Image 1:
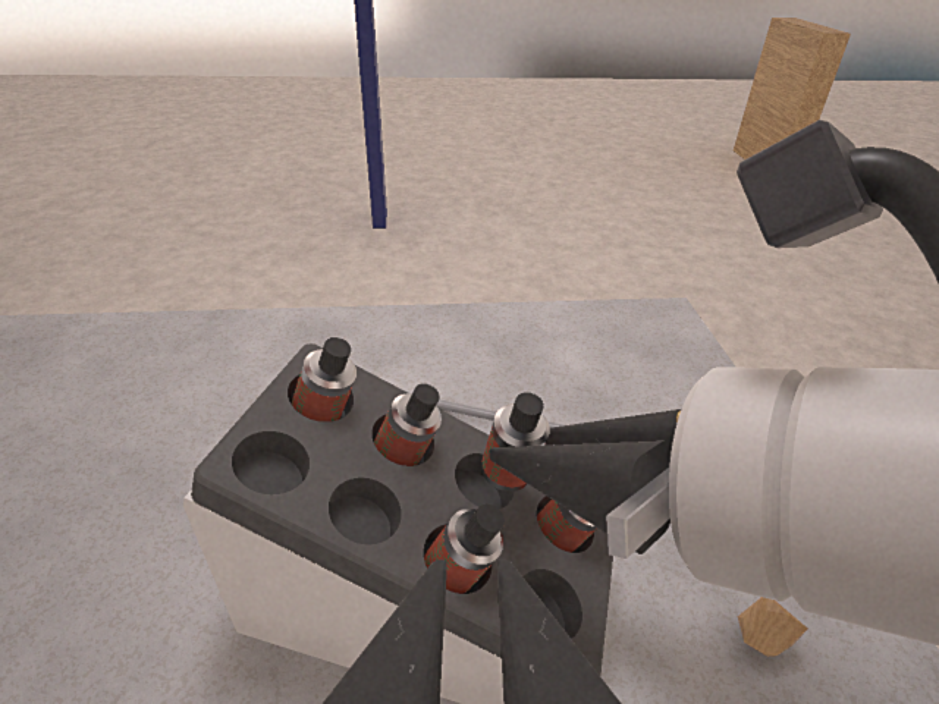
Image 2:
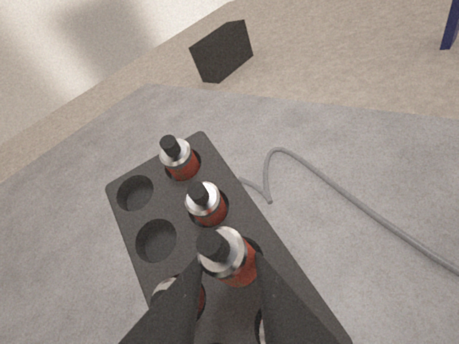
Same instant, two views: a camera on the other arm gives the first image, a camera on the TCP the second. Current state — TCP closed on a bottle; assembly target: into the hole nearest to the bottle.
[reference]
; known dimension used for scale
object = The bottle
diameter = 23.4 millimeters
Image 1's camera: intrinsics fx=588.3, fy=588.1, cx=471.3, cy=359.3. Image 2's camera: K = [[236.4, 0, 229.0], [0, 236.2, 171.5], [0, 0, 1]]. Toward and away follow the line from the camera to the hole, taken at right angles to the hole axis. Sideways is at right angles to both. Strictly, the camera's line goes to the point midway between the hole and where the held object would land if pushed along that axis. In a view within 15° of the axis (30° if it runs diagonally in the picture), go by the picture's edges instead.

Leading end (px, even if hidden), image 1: (505, 471)
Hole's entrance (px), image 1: (485, 480)
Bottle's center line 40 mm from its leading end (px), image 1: (524, 416)
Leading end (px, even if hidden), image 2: (241, 266)
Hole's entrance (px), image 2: (240, 260)
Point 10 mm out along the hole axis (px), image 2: (238, 258)
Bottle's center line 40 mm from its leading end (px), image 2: (215, 247)
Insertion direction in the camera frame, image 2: [0.14, 0.43, 0.89]
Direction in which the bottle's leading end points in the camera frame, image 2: [0.33, 0.53, 0.78]
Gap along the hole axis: 13 mm
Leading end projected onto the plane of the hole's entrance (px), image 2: (243, 268)
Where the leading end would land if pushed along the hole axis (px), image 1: (494, 486)
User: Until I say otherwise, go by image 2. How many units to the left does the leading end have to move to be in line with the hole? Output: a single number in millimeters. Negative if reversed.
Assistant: 2
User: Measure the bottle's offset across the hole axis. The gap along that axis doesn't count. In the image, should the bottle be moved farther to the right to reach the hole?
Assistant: No
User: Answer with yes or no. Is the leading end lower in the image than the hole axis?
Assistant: Yes
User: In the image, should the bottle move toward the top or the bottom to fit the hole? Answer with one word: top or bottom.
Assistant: top
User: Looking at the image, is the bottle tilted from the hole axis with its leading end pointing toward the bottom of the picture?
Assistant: Yes
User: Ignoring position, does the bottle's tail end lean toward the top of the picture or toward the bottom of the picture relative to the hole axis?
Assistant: Up
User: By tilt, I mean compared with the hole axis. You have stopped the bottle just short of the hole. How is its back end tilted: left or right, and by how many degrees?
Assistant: Left, 11°
